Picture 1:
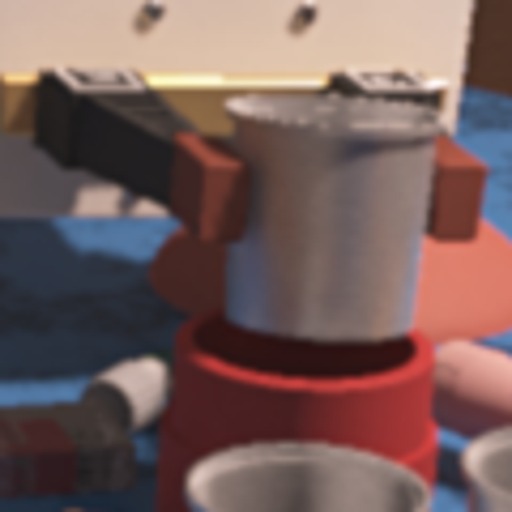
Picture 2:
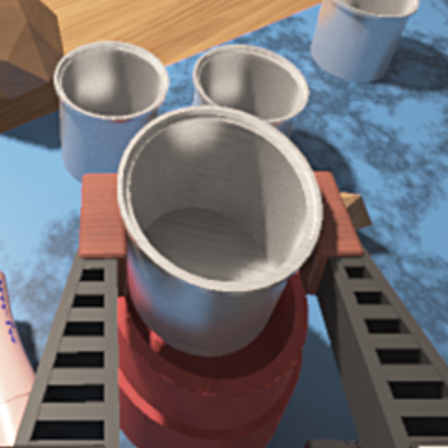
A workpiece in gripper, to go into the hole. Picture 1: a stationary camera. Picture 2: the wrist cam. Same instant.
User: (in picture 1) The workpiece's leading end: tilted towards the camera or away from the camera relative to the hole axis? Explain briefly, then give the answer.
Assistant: If it were straight, the workpiece would be seen about 71° from end-on
It's seen about 79° from end-on
Its back end leans 79 - 71 = 8° away from the camera, so its leading end points towards the camera
Final answer: towards
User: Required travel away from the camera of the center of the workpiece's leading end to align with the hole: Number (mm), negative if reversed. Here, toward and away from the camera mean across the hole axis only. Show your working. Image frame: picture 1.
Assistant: Picture 1: leading end at (318, 319), hole at (305, 342)
Picture 2: leading end at (200, 273), hole at (207, 283)
Let g be the gap along the axis, d the offset away from picture 1's camera, and s the offset to the right in picture 1
s ≈ 2.3 mm
In picture 1 it looks 4.6 mm out along the axis: 0.94 g + 0.33 d = 4.6
In picture 2 it looks 1.5 mm out along the axis: 0.53 g - 0.85 d + 0.01 s = 1.5
Solving: g = 4.5 mm, d = 1.1 mm
Final answer: -1.1
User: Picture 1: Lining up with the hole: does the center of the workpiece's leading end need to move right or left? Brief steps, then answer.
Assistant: Leading end at (318, 319), hole at (305, 342)
Gap along the axis ≈ 4.5 mm
Pushed straight in, it lands at (317, 341)
Its miss has a component of 11.8 px right
Scale that way ≈ 5.11 px/mm
Offset = 11.8 / 5.11 = 2.3 mm
Final answer: left
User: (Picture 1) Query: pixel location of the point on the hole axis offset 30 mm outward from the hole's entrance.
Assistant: (316, 193)
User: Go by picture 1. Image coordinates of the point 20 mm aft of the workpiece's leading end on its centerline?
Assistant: (327, 217)
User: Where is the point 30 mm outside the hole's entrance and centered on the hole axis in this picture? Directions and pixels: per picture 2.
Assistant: (225, 209)
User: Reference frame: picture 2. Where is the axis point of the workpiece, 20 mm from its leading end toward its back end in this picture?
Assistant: (207, 234)
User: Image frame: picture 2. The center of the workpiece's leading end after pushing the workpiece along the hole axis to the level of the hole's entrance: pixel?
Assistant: (197, 283)
